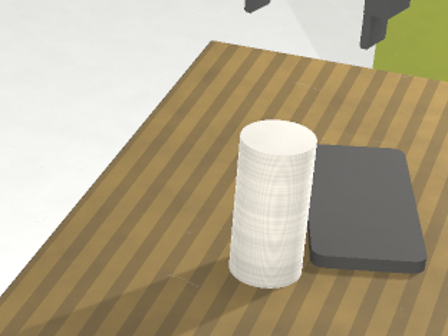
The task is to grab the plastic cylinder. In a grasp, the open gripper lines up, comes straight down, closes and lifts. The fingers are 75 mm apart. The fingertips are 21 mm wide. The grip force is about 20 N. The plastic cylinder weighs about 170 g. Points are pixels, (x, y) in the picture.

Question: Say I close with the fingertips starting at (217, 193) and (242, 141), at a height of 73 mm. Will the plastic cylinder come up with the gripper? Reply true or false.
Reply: false
